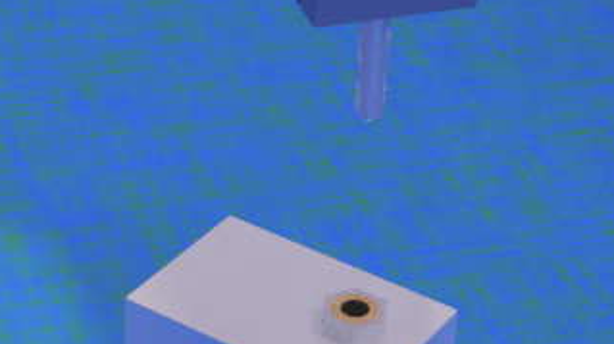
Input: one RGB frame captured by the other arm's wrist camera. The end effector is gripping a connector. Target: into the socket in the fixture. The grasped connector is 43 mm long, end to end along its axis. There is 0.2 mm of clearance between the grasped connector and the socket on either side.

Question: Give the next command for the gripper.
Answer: It's lined up and straight, so push it straight in.
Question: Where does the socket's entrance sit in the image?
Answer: x=355, y=308
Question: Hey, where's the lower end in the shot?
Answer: x=369, y=115
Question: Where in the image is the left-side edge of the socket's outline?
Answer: x=340, y=307
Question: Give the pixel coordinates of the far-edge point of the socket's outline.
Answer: x=355, y=299
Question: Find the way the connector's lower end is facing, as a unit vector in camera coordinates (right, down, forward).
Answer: [-0.03, 0.87, 0.48]
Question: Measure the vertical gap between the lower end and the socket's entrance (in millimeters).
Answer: 33 mm
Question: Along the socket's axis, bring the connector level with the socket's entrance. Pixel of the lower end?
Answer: x=355, y=309
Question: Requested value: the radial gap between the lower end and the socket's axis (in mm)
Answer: 0 mm
